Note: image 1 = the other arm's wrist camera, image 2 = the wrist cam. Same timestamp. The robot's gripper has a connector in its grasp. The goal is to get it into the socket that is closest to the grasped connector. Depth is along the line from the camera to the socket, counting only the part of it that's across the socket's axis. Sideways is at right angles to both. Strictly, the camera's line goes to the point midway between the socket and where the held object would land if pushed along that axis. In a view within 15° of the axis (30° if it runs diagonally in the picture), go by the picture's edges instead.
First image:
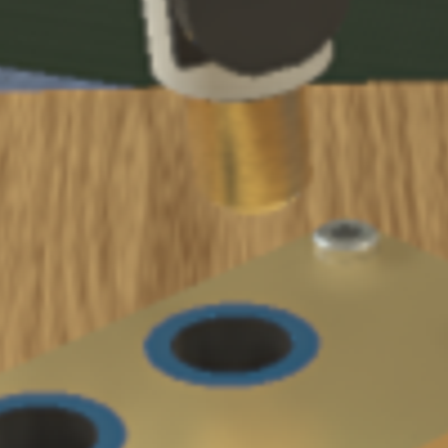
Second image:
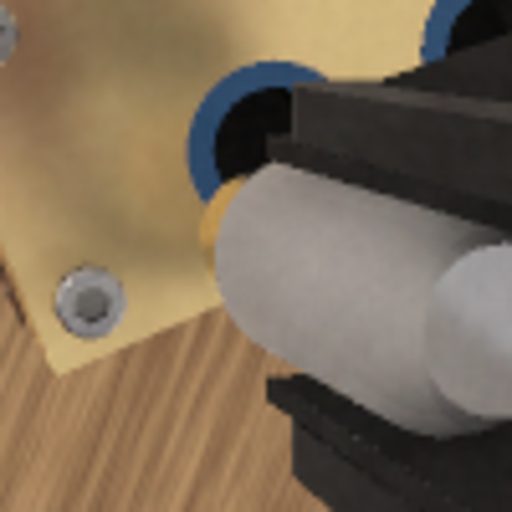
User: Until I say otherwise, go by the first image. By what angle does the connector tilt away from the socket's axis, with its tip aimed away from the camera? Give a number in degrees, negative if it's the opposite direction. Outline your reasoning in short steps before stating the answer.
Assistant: Tip at [255, 193]
10 mm back along its center line: [246, 97]
If it were straight, that would be at [252, 93]
The difference has a component of 3.1 px nearer to the camera
At about 4.4 px/mm, that's 3.1 / 4.4 = 0.7 mm
Its rear end leans asin(0.7 / 10) = 4° that way, so its tip points further from the camera
Answer: 4

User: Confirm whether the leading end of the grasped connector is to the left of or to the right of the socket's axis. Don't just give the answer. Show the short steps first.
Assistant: Tip at [255, 193], socket at [231, 344]
Gap along the axis ≈ 12.2 mm
Pushed straight in, it lands at [259, 309]
Its miss has a component of 28.1 px to the right
Scale that way ≈ 10.3 px/mm
Offset = 28.1 / 10.3 = 2.7 mm
Answer: right

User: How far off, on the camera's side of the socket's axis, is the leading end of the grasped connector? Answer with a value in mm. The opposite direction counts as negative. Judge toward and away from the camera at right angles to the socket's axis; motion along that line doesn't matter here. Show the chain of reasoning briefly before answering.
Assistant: The first image: tip at [255, 193], socket at [231, 344]
The second image: tip at [254, 233], socket at [274, 149]
Let g be the gap along the axis, d the offset away from the first image's camera, and s the offset to the right in the first image
s ≈ 2.7 mm
In the first image it looks 14.1 mm out along the axis: 0.88 g + 0.47 d = 14.1
In the second image it looks 7.3 mm across the axis (down is positive): 0.99 d + 0.11 s = 7.3
Solving: g = 12.2 mm, d = 7.1 mm
Answer: -7.1
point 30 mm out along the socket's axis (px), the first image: [221, 42]
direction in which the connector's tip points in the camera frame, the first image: [0.08, 0.73, 0.68]
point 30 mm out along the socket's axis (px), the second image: [375, 199]
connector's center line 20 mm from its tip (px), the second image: [341, 267]
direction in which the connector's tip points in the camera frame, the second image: [-0.24, 0.01, 0.97]
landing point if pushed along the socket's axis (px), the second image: [222, 210]

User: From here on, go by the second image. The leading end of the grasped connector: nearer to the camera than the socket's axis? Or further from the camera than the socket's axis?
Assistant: nearer

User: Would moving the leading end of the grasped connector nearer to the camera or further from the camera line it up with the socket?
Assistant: further
